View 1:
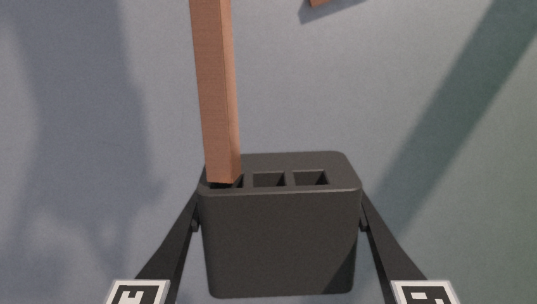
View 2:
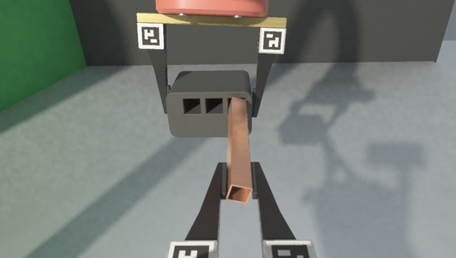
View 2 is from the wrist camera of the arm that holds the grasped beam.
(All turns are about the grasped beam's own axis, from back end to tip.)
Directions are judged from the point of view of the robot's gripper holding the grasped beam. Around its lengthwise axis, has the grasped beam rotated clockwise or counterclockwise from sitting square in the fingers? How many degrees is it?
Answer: Clockwise, 16°
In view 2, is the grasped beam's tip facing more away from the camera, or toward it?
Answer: Away
